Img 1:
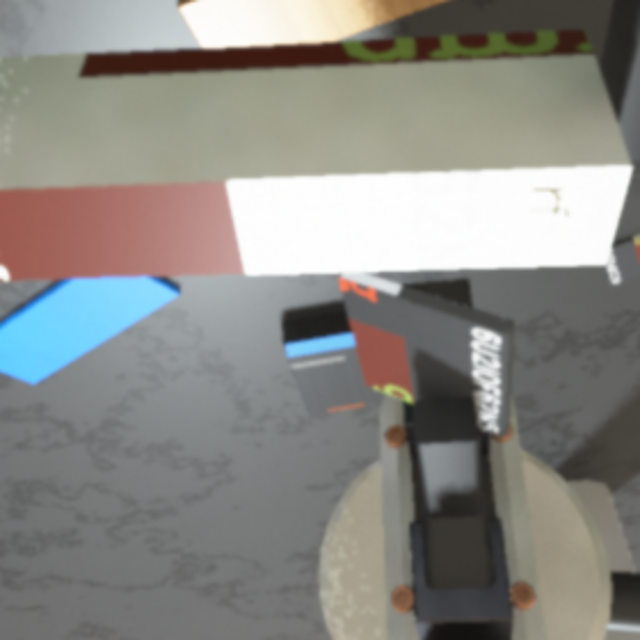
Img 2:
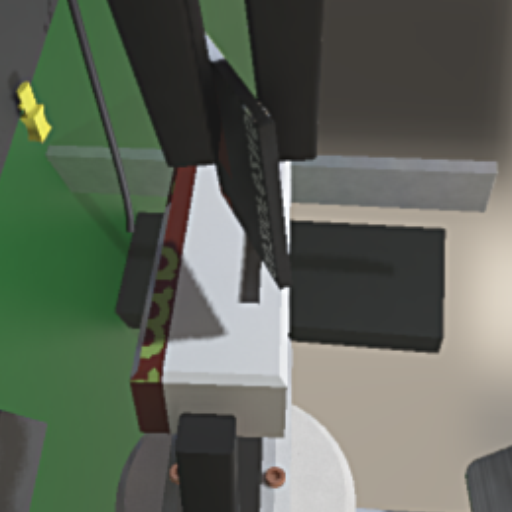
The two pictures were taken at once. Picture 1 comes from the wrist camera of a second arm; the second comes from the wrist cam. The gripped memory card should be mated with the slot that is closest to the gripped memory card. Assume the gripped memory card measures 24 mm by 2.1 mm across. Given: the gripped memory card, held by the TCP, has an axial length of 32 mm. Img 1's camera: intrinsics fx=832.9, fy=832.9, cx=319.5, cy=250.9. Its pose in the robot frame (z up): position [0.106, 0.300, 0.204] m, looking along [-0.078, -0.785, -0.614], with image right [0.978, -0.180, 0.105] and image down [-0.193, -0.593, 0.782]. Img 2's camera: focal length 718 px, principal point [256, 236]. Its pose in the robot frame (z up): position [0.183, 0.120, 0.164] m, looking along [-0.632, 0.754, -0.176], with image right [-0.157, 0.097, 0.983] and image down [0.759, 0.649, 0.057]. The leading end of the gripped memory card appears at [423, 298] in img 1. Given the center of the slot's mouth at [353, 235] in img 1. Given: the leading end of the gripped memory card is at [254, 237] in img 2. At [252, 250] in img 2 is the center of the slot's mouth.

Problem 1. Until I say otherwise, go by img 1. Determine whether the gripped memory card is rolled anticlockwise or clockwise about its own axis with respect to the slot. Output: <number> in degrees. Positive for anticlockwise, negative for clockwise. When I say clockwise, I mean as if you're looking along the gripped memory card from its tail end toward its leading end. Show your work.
Across its leading end, its midline runs from [341, 271] to [511, 327]
Matched to the slot, that would run from [332, 305] to [516, 290]
So it's rolled about 26° anticlockwise
Answer: +26

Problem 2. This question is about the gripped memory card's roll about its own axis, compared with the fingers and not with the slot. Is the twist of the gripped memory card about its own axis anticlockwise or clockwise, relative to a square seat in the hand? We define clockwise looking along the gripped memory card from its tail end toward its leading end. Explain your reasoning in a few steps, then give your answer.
Across its leading end, its midline runs from [341, 271] to [511, 327]
Square in the fingers, that would run from [332, 305] to [516, 290]
So it's rolled about 26° anticlockwise
Answer: Anticlockwise

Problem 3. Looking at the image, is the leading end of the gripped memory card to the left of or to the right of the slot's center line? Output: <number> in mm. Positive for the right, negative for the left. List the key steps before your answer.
Leading end at [423, 298], slot at [353, 235]
Gap along the axis ≈ 11.5 mm
Pushed straight in, it lands at [424, 238]
Its miss has a component of 71.4 px to the right
Scale that way ≈ 8.27 px/mm
Offset = 71.4 / 8.27 = 8.6 mm
Answer: +8.6

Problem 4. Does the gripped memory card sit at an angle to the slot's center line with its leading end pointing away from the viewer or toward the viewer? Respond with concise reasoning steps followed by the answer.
Leading end at [423, 298]
20 mm back along its center line: [431, 370]
If it were straight, that would be at [420, 382]
The difference has a component of 11.4 px away from the viewer
At about 5.65 px/mm, that's 11.4 / 5.65 = 2.0 mm
Its tail end leans asin(2.0 / 20) = 6° that way, so its leading end points toward the viewer
Answer: Toward

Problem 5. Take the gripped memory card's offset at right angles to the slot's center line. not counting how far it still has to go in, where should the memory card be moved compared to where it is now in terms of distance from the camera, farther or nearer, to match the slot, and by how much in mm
farther, 0.7 mm
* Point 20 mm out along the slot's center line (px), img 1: [359, 333]
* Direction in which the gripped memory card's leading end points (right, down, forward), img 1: [-0.16, -0.59, -0.79]
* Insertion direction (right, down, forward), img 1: [-0.07, -0.67, -0.74]
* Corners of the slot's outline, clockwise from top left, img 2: [245, 203], [264, 204], [259, 303], [237, 303]
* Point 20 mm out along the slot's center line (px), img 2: [251, 162]
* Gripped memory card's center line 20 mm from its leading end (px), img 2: [239, 143]
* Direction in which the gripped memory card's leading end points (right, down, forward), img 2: [0.10, 0.66, 0.74]
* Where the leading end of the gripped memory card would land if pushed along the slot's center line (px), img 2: [254, 285]

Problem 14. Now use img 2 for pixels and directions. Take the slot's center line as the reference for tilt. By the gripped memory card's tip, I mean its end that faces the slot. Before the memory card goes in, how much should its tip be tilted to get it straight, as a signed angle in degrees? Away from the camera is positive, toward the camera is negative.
-5°

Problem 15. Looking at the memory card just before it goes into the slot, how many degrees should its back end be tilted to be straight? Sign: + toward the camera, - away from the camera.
-5°

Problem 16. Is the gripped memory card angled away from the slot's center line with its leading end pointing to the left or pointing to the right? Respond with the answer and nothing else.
Right

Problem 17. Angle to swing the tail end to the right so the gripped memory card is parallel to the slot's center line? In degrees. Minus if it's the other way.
+6
